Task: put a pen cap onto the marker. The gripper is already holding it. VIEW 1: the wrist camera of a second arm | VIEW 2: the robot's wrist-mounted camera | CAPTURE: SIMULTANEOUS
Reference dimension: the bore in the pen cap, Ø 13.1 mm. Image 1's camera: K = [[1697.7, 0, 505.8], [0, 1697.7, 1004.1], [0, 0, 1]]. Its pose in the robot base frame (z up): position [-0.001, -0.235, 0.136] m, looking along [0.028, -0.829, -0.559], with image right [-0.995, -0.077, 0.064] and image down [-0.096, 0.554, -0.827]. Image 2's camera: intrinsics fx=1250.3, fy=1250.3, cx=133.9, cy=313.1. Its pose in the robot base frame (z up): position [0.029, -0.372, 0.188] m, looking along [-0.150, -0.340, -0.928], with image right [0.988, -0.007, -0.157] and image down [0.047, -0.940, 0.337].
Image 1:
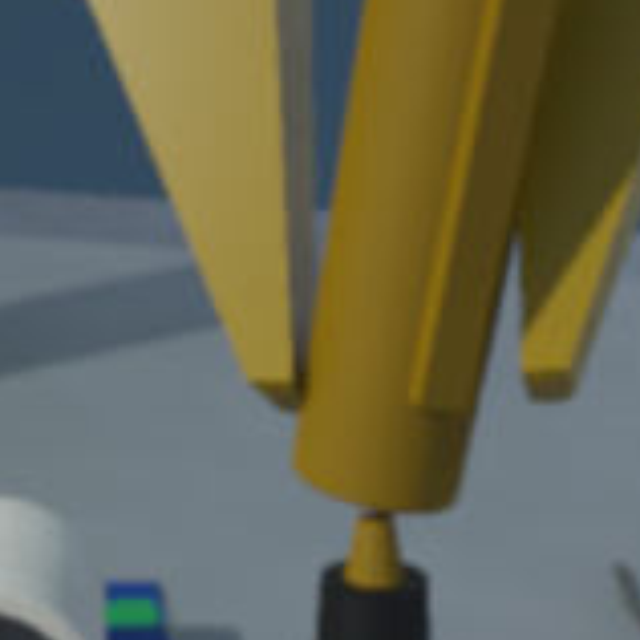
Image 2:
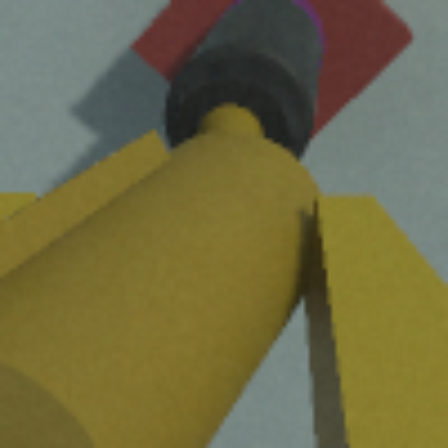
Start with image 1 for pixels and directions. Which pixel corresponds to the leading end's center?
(375, 481)
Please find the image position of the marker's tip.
(375, 517)
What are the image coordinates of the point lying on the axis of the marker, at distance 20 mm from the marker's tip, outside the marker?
(380, 296)
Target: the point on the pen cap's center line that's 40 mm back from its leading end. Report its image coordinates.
(462, 26)
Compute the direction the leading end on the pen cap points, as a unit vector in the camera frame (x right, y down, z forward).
[-0.23, 0.80, 0.56]
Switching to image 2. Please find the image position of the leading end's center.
(232, 227)
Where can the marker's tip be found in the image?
(223, 152)
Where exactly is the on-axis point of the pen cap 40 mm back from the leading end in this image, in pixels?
(57, 407)
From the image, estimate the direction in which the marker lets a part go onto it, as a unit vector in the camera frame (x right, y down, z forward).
[0.16, -0.34, 0.93]
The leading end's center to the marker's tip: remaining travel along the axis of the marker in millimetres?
1.5 mm
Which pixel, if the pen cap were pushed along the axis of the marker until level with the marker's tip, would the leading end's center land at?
(234, 222)
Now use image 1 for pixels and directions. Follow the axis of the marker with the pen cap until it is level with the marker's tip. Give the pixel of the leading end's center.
(374, 496)
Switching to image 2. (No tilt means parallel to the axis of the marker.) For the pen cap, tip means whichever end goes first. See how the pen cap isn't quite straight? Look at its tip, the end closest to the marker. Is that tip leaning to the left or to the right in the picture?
Right
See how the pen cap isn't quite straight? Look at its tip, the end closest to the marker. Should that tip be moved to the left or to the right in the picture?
Left
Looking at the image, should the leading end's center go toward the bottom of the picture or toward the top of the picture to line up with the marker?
up
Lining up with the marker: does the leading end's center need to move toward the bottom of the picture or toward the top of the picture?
up
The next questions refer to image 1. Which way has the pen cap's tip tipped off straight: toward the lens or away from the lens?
Away from the lens, by 1.7°.
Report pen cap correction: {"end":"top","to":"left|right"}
{"end":"top","to":"left"}
